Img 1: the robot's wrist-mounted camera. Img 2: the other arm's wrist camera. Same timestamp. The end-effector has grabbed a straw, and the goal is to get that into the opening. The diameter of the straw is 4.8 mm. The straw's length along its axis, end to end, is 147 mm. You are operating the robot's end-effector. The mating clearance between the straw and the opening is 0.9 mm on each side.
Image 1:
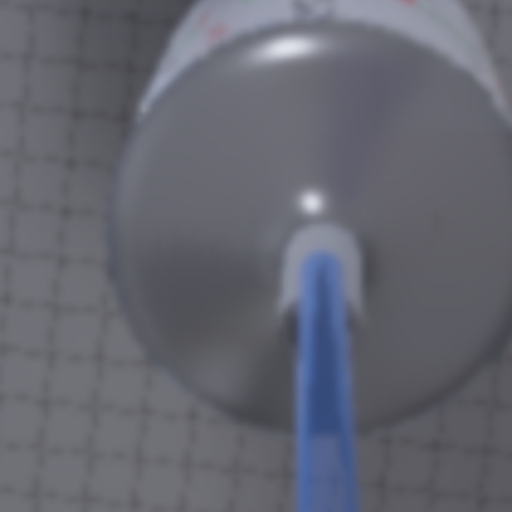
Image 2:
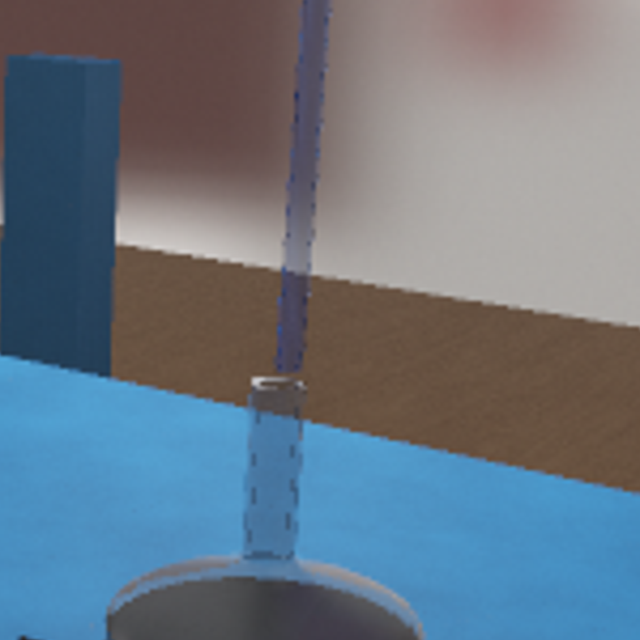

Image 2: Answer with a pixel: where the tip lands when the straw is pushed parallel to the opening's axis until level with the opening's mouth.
(288, 374)
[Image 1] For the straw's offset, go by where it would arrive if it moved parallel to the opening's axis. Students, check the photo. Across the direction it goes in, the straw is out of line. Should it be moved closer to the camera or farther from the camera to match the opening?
Farther
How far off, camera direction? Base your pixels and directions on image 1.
6.9 mm too close to the camera.
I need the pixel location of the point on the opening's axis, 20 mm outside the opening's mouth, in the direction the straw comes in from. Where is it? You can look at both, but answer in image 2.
(284, 269)
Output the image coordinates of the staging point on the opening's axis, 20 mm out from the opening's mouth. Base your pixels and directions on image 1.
(318, 388)
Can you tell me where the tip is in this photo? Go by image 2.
(288, 369)
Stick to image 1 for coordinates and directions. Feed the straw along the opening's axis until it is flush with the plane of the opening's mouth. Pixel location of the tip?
(321, 270)
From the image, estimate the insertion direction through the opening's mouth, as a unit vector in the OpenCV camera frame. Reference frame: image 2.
[-0.05, 0.98, 0.17]
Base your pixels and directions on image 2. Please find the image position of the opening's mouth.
(278, 383)
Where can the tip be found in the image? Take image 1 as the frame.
(321, 272)
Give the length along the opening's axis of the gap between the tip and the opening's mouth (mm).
0.9
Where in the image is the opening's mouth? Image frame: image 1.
(320, 331)
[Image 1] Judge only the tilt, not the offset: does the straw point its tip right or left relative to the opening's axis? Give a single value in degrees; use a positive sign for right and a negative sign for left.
-1
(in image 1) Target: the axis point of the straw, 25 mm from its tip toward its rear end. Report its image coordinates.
(323, 338)
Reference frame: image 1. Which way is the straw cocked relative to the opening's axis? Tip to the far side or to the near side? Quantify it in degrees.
0 degrees
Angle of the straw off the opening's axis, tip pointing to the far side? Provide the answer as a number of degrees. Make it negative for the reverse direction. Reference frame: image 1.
0
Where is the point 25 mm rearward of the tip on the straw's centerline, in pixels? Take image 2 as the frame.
(299, 229)
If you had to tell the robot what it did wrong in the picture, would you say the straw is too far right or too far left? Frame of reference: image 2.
I'd say it's too far right.
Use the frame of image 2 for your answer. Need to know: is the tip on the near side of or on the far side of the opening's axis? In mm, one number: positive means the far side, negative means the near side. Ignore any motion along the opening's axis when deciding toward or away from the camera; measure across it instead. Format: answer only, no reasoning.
6.7
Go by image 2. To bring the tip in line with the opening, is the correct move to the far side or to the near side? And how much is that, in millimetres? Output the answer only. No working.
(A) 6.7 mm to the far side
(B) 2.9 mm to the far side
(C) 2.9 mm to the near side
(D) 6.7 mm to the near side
D
